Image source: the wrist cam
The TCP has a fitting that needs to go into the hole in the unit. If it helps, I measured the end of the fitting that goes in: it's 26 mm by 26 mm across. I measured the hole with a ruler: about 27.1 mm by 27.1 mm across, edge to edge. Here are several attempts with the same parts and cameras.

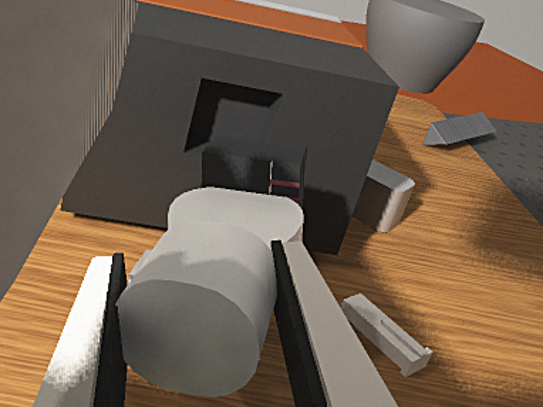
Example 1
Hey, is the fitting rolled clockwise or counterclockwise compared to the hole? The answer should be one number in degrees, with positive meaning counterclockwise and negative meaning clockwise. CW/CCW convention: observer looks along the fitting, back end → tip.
12

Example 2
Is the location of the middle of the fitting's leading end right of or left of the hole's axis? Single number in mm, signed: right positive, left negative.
4

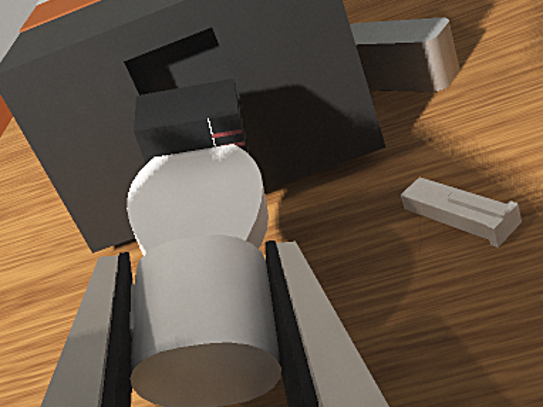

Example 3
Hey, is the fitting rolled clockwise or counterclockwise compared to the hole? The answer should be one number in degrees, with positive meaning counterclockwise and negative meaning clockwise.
-9

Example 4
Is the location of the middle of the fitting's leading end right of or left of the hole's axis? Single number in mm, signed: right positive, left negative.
2

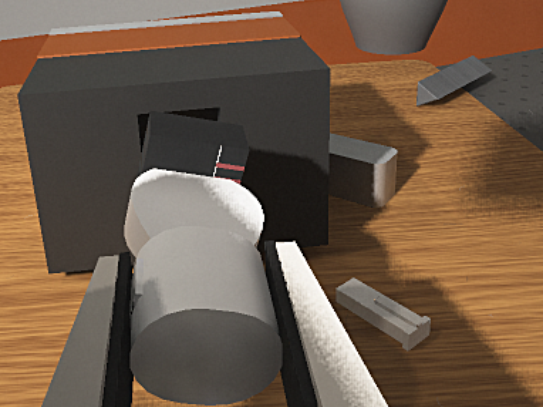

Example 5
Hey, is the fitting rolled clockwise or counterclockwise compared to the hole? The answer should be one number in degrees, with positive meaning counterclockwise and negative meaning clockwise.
-15

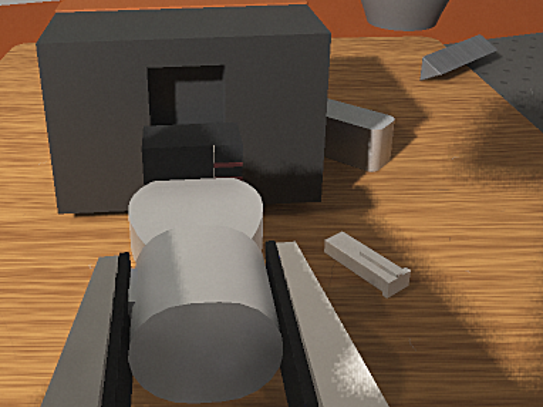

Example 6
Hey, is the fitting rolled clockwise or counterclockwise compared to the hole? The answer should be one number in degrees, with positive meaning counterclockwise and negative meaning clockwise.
0

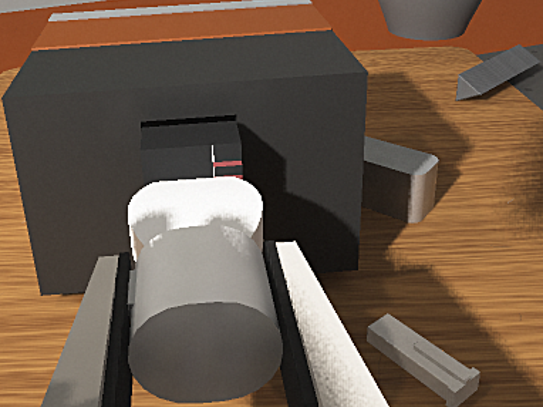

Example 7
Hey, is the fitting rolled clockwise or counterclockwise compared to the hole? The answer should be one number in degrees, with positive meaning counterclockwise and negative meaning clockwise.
0

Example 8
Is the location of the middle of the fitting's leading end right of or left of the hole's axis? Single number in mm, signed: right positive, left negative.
0

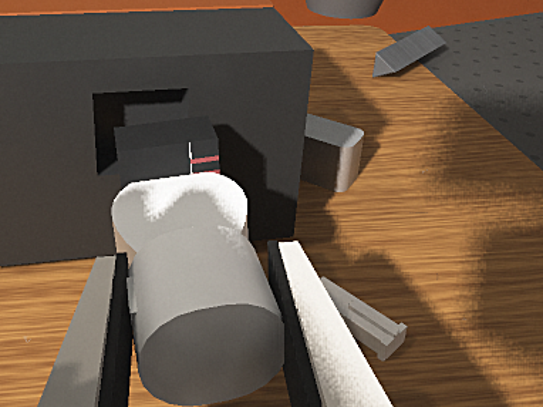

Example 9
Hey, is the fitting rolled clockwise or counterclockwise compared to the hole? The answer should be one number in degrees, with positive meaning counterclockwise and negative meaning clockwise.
4

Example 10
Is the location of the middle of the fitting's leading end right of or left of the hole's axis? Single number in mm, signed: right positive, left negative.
5
